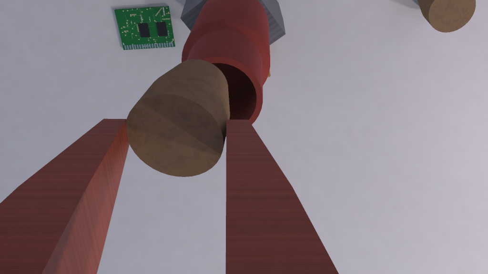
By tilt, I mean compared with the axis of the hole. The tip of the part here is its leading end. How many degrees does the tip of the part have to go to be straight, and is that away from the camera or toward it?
5.8°, away from the camera
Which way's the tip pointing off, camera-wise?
Toward the camera.
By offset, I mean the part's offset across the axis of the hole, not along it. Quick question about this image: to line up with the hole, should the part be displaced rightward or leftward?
It should be displaced rightward.
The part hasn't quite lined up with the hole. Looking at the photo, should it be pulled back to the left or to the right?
It should be pulled back to the right.
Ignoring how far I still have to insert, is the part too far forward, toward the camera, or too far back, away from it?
It's too far forward.
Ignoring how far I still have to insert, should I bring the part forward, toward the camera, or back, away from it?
I should bring it back.
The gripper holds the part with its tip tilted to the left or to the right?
The tip is tilted to the right.
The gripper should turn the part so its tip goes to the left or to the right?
So the tip goes to the left.
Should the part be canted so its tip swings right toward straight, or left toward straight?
Left
